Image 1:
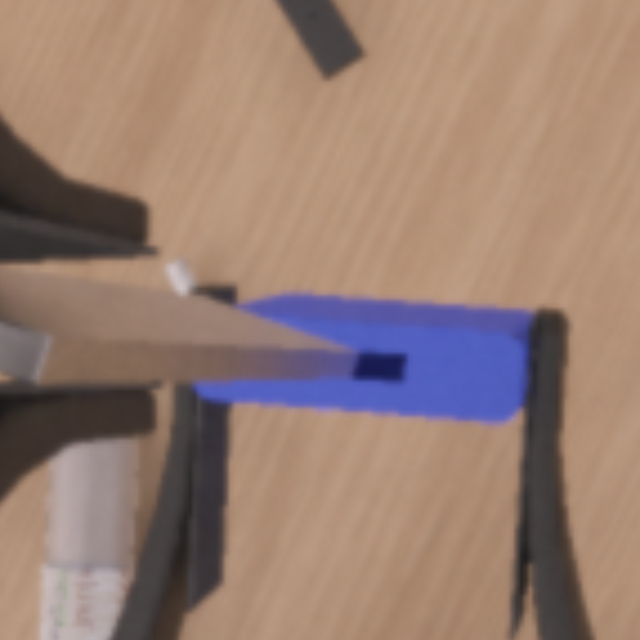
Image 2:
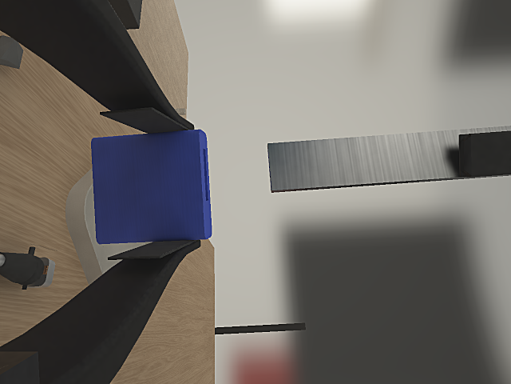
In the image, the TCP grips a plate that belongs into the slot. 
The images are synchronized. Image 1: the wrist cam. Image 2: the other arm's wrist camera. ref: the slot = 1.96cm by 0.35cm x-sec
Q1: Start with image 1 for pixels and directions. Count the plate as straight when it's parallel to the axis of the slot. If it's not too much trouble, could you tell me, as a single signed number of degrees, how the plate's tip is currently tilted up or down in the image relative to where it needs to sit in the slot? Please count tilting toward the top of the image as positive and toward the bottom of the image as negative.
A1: -5.4°

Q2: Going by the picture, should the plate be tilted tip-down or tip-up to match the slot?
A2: tip-up

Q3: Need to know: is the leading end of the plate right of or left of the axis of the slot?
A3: Left

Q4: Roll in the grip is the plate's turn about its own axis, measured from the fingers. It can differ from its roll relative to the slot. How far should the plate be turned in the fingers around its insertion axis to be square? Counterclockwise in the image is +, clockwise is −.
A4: 21.5°

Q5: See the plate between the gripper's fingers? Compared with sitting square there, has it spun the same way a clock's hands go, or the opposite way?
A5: It has spun the same way as a clock's hands, by 21.5°.

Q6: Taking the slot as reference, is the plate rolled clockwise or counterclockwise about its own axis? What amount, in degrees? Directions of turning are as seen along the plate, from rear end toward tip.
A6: Clockwise, 14.8 deg

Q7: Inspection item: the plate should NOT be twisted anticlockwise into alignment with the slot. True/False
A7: False

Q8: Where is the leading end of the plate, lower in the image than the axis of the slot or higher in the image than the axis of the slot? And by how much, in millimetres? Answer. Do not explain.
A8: Higher, 5.1 mm

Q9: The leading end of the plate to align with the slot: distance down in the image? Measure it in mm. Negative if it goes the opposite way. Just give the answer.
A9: 5.1

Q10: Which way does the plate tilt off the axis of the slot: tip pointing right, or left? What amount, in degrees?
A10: Right, 0.4 deg
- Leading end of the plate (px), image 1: [274, 336]
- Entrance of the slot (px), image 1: [326, 362]
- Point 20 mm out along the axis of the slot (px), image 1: [291, 379]
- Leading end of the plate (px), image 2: [269, 167]
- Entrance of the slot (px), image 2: [205, 174]
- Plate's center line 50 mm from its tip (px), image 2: [398, 158]
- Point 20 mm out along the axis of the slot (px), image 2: [258, 171]
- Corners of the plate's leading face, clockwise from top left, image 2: [267, 143], [271, 190], [270, 192], [267, 146]
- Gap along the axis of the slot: 23.9 mm
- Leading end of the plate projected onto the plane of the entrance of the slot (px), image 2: [208, 171]
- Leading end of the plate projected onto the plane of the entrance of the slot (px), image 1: [318, 321]

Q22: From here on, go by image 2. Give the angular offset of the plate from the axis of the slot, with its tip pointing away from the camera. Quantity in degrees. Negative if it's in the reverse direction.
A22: -5.4

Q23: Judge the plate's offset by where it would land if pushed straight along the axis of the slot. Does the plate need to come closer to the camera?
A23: Yes.
